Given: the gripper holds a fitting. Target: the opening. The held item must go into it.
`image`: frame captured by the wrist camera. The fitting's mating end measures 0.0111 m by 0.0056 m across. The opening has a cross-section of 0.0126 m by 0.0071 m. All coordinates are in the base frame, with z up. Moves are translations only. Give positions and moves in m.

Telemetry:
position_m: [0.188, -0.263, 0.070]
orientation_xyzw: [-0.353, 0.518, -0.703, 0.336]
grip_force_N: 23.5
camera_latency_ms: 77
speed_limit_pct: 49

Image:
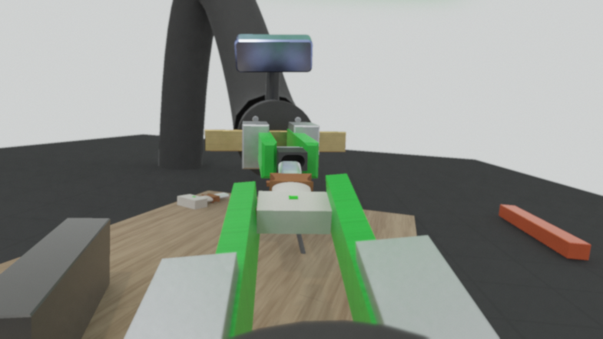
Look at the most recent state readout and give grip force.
23.5 N
